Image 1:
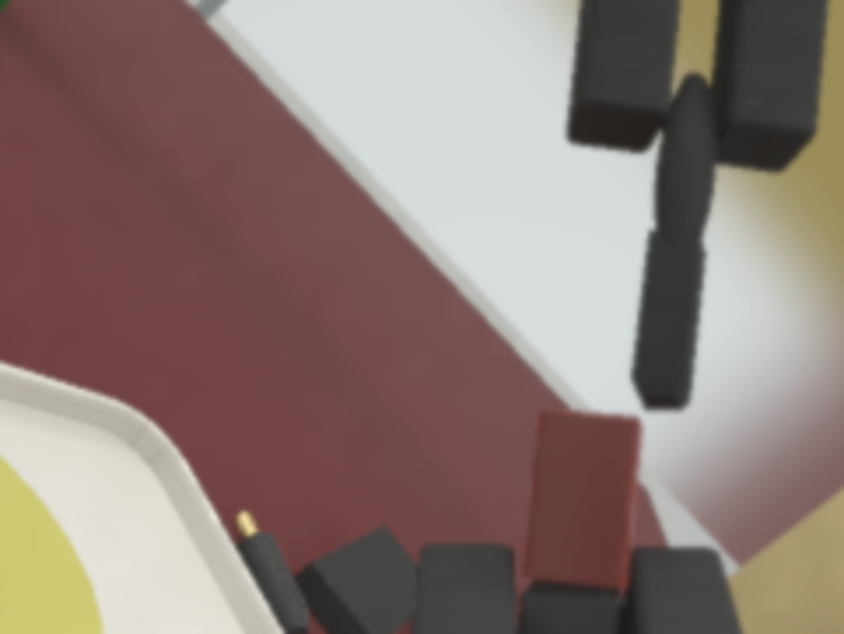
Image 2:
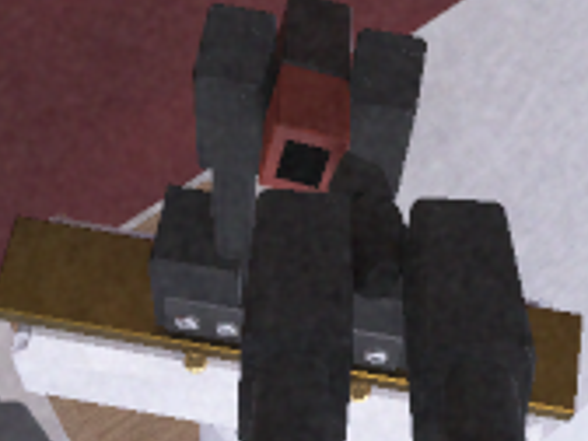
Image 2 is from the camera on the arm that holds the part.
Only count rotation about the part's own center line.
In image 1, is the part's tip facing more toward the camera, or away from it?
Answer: Toward

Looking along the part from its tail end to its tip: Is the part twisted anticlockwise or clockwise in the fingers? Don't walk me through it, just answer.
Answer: Clockwise

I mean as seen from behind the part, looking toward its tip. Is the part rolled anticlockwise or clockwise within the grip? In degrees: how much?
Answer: Clockwise, 23 degrees

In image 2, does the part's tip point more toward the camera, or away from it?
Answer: Away
